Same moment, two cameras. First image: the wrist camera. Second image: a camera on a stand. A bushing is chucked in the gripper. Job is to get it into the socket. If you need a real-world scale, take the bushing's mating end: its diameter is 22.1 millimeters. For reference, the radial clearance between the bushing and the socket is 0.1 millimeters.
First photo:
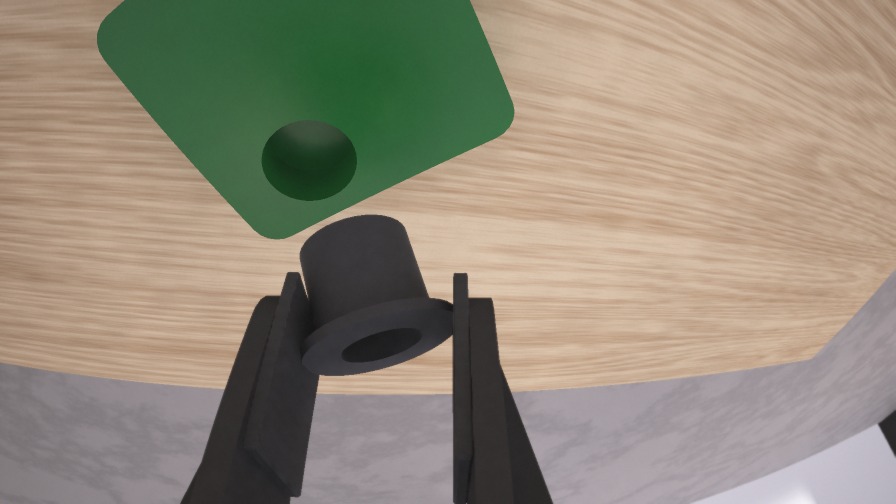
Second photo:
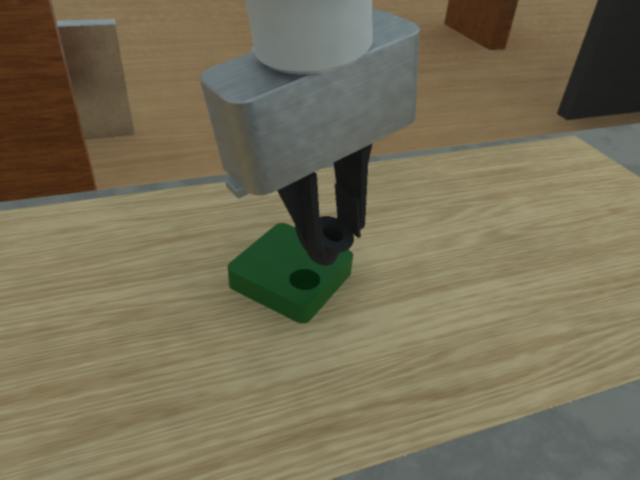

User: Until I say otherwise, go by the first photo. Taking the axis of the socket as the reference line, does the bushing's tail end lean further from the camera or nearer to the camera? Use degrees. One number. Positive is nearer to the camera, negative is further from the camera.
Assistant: -16
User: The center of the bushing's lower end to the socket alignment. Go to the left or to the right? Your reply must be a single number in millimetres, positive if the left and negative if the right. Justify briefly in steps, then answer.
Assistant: Leading end at [353, 247], socket at [309, 162]
Gap along the axis ≈ 24.3 mm
Pushed straight in, it lands at [350, 177]
Its miss has a component of 41.6 px to the right
Scale that way ≈ 4.25 px/mm
Offset = 41.6 / 4.25 = 9.8 mm
Answer: +9.8
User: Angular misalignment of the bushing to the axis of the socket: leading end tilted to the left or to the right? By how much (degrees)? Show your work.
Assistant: Leading end at [353, 247]
20 mm back along its center line: [380, 339]
If it were straight, that would be at [359, 327]
The difference has a component of 22.9 px to the right
At about 5.63 px/mm, that's 22.9 / 5.63 = 4.1 mm
Its tail end leans asin(4.1 / 20) = 12° that way, so its leading end points to the left
Answer: 12 degrees left
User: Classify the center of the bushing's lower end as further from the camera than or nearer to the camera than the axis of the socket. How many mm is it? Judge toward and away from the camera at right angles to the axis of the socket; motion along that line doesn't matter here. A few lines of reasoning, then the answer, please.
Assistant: The first photo: leading end at [353, 247], socket at [309, 162]
The second photo: leading end at [321, 252], socket at [304, 279]
Let g be the gap along the axis, d the offset away from the first photo's camera, and s the offset to the right in the first photo
s ≈ 9.8 mm
In the first photo it looks 16.1 mm out along the axis: 0.55 g + 0.83 d - 0.07 s = 16.1
In the second photo it looks 18.5 mm out along the axis: 0.74 g - 0.6 d + 0.3 s = 18.5
Solving: g = 24.3 mm, d = 4.1 mm
Answer: 4.1 mm further
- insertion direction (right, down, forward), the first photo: [-0.18, -0.69, 0.70]
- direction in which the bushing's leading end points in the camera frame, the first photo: [-0.32, -0.84, 0.44]
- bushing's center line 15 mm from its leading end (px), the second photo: [329, 238]
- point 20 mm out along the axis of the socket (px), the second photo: [305, 257]
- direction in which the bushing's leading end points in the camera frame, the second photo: [-0.35, 0.64, 0.69]
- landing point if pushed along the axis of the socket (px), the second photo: [319, 279]
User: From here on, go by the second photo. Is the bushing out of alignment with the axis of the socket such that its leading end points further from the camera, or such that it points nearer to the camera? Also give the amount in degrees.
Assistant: 8 degrees further
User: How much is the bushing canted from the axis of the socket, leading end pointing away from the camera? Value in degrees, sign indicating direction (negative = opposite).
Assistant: +8
